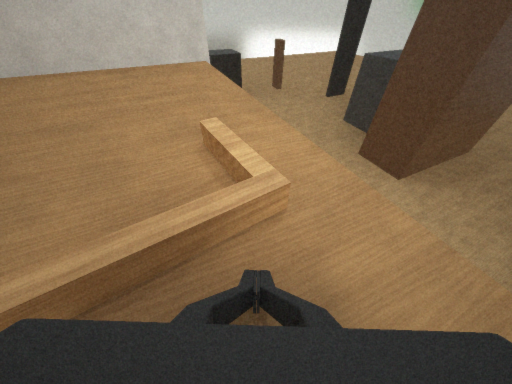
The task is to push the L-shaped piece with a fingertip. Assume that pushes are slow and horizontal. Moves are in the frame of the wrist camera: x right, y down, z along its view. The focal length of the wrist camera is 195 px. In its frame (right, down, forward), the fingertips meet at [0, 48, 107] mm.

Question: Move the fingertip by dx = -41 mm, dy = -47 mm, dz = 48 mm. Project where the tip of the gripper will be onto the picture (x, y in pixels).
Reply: [204, 193]

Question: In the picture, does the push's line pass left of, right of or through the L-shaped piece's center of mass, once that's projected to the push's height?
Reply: Through it

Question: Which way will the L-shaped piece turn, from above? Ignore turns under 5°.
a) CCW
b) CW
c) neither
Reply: c

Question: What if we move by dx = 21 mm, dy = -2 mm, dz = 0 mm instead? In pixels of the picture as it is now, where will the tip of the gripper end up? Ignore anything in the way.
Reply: [295, 276]
